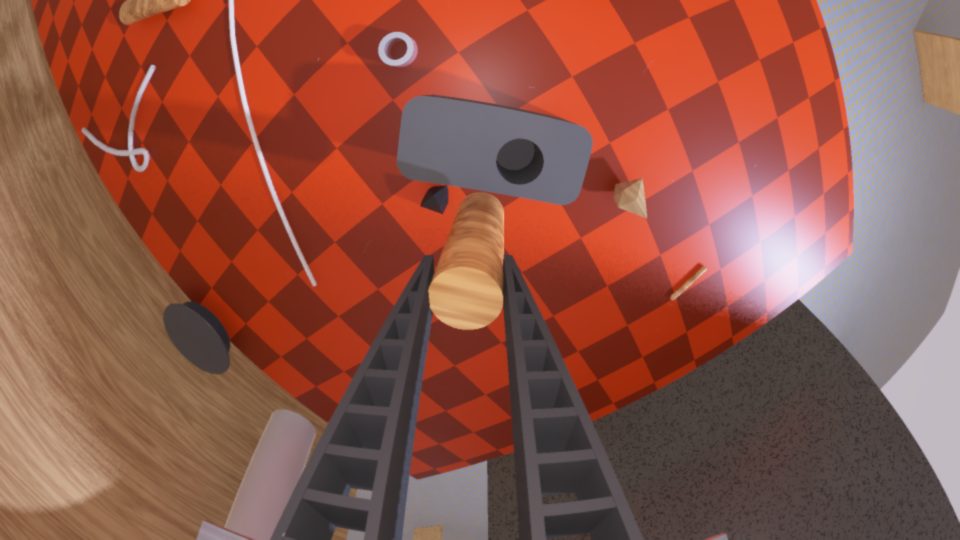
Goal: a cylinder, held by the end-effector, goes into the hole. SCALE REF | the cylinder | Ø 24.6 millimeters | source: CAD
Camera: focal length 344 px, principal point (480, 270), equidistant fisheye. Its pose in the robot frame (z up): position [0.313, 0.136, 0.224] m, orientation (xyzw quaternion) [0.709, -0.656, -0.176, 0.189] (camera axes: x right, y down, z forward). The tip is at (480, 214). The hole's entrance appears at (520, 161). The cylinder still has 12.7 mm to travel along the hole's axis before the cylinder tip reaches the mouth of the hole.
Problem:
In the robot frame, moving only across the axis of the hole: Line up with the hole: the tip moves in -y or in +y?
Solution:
-y
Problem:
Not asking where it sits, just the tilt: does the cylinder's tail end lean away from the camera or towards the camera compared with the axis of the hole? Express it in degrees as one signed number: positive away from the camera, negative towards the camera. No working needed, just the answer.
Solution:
-1
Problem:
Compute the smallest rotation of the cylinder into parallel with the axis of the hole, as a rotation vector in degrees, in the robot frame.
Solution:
[4, 0, 0]
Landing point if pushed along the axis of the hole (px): (480, 206)
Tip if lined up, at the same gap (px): (522, 167)
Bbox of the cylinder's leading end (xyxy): [457, 192, 503, 235]
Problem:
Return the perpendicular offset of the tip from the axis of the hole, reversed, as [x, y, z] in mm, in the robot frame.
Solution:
[27.5, -19.1, 0.0]
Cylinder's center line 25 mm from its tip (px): (477, 233)
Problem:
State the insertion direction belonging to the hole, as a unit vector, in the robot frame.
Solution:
[0.00, 0.00, -1.00]
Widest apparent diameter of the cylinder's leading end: 46 px
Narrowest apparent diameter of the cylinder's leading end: 43 px
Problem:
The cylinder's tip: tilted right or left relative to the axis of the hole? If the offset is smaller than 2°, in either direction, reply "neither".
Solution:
Right
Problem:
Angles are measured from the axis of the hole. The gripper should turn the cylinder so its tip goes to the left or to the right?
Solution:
So the tip goes to the left.
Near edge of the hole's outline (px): (515, 138)
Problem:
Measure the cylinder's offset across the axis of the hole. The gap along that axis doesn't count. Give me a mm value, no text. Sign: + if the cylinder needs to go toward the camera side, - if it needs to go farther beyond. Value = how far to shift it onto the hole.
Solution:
21.0
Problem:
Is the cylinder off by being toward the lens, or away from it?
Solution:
Away from the lens, 21.0 mm.
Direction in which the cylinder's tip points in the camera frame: [0.07, -0.49, 0.87]
